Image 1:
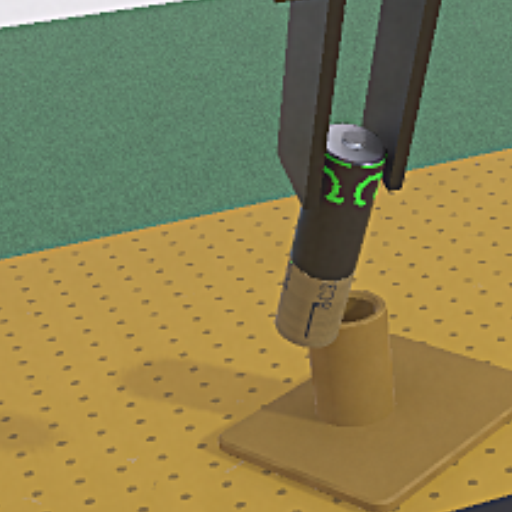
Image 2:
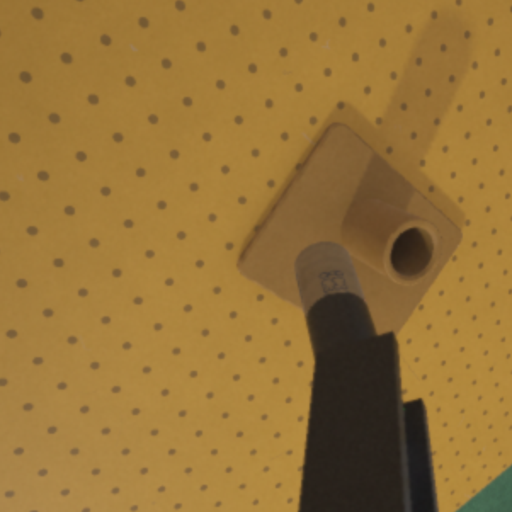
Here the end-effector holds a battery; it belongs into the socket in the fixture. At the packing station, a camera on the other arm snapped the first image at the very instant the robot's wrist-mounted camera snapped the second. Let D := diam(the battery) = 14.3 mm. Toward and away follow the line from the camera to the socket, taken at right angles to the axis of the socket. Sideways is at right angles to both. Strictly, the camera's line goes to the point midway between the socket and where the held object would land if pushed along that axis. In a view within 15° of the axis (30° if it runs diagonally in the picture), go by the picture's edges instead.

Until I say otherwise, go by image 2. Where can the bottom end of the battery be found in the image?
[322, 264]
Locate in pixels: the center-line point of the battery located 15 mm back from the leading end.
[333, 303]
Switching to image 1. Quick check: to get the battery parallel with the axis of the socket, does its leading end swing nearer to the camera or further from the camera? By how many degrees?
16° nearer
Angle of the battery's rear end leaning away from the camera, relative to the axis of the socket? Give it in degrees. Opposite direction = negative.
-16
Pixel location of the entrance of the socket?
[345, 307]
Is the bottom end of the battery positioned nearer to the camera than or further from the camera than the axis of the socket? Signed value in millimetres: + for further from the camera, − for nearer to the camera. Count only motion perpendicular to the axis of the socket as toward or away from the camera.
-35.1
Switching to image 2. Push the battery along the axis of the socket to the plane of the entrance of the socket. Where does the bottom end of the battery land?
[302, 250]
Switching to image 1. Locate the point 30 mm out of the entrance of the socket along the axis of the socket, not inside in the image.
[332, 195]
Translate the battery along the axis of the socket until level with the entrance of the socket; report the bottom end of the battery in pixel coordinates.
[312, 378]
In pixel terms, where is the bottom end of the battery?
[306, 327]
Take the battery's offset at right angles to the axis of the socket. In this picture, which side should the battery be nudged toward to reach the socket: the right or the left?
It should be nudged toward the right.
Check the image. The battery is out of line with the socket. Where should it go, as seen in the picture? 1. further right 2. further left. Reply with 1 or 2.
1
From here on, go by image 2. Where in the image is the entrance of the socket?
[414, 253]
